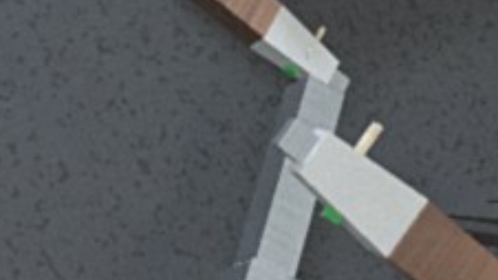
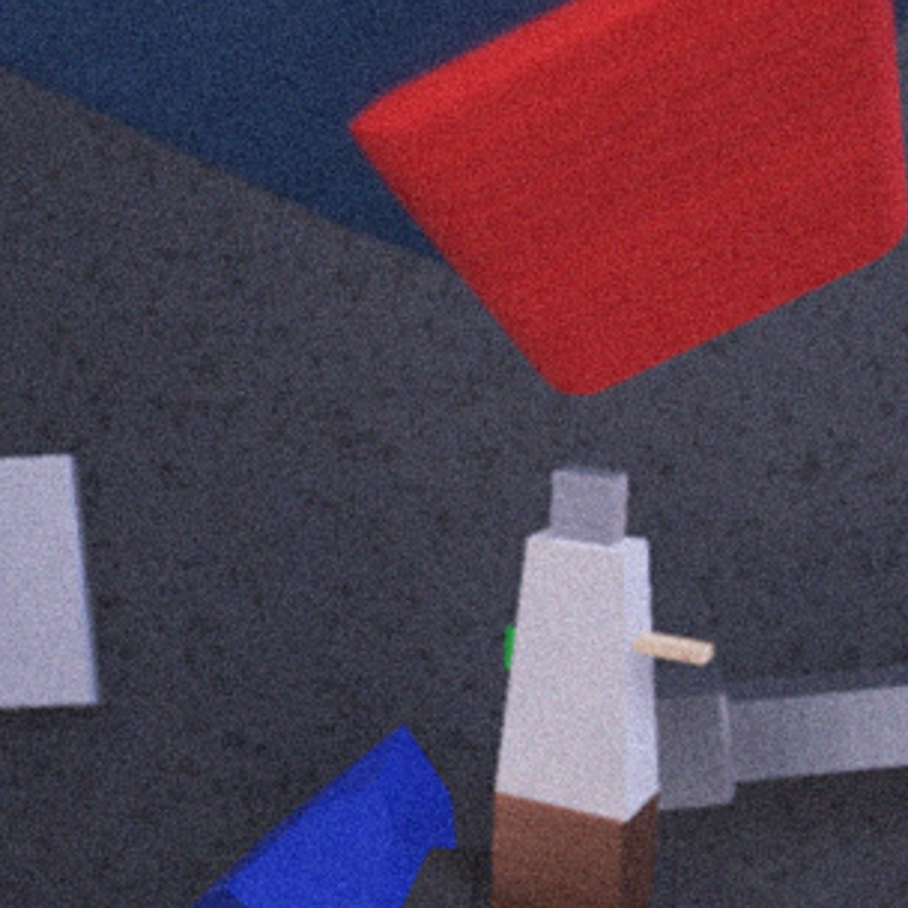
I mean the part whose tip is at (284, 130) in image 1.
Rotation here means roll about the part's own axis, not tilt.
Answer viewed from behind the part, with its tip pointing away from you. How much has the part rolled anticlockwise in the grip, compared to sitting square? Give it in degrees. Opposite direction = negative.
23.4
